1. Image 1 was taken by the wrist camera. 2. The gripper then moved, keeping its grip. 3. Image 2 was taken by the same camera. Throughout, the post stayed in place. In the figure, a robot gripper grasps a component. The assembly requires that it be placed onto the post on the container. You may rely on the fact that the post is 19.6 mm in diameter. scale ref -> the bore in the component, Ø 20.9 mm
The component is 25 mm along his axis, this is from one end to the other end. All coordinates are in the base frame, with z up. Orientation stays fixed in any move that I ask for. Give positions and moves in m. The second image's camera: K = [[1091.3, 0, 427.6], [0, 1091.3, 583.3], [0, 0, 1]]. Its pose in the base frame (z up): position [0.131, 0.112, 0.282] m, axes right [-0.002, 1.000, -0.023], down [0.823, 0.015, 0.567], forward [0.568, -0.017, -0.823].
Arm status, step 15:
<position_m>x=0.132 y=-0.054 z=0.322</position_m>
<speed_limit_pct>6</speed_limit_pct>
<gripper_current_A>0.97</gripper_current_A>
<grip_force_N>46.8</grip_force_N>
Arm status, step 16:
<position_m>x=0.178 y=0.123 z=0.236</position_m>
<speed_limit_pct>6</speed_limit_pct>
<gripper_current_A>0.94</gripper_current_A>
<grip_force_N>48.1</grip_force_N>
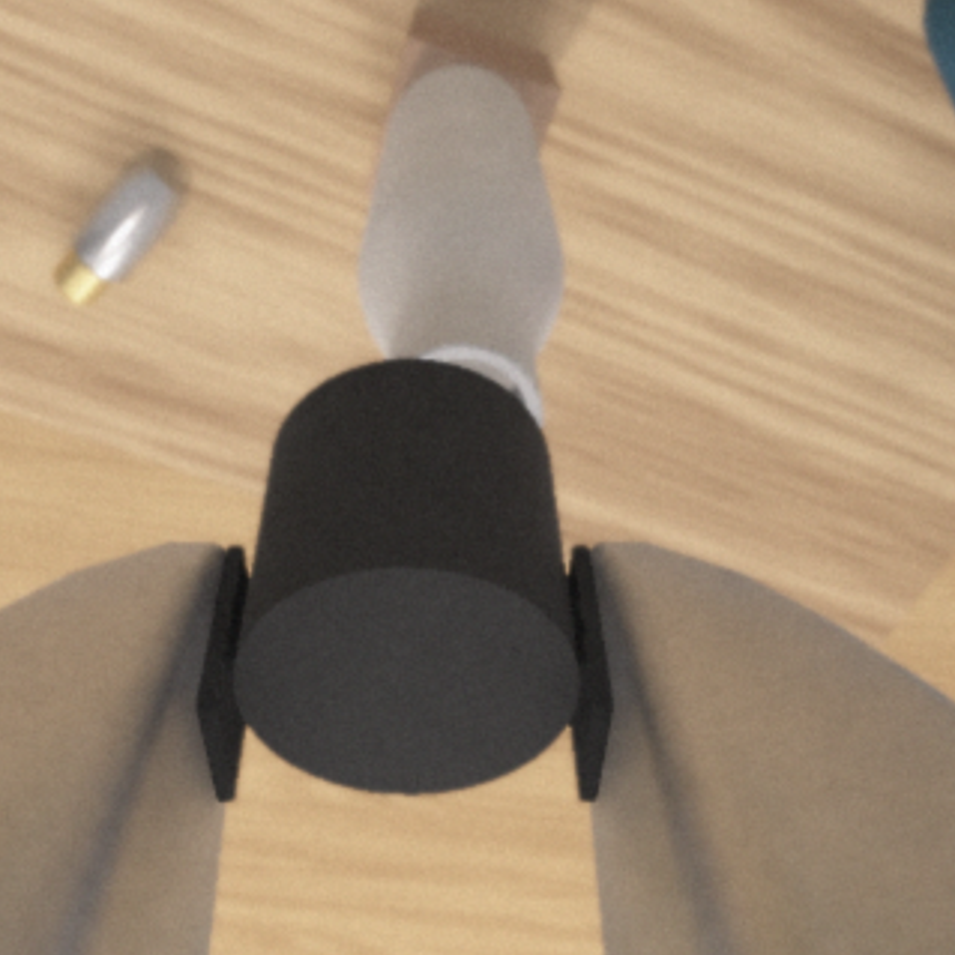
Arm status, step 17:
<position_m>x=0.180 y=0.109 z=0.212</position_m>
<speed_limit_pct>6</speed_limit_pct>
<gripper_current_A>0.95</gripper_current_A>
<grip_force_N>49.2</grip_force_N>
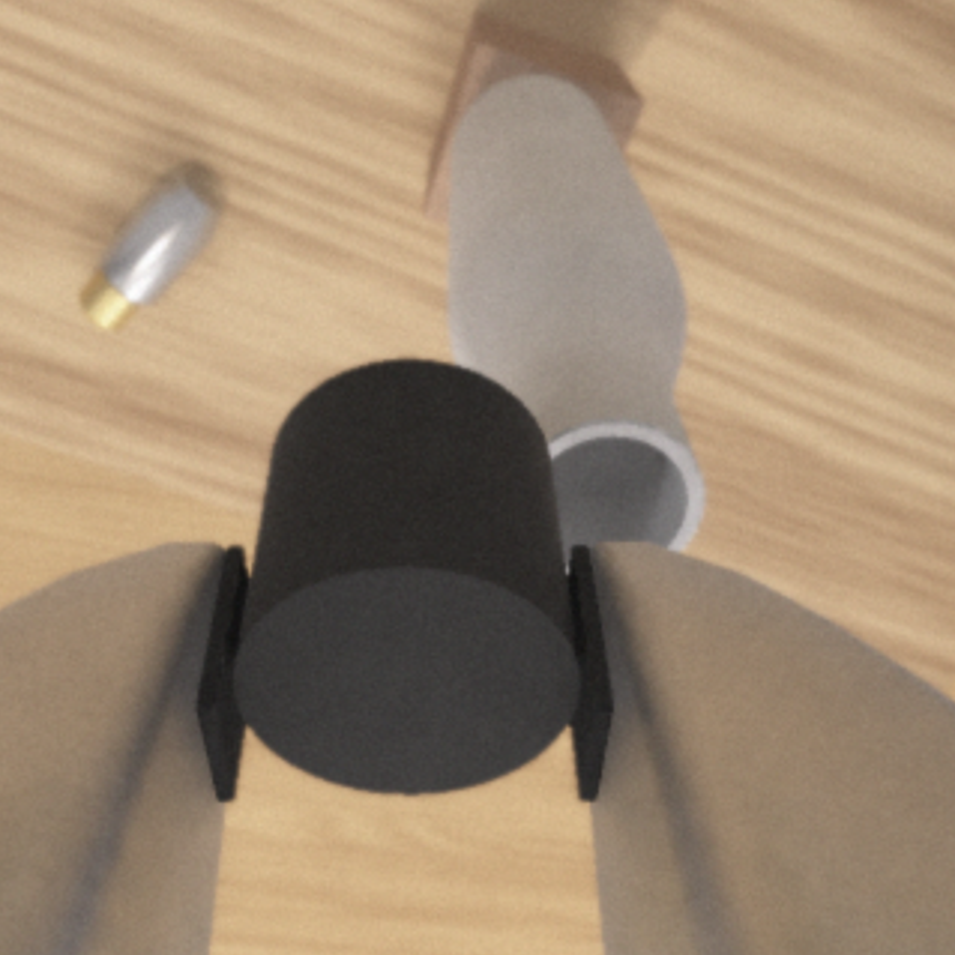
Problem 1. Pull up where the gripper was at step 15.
x=0.132 y=-0.054 z=0.322
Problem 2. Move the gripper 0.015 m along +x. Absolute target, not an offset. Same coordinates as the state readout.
x=0.195 y=0.109 z=0.212
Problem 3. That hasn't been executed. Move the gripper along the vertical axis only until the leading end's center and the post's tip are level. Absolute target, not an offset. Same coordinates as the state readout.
x=0.180 y=0.109 z=0.201
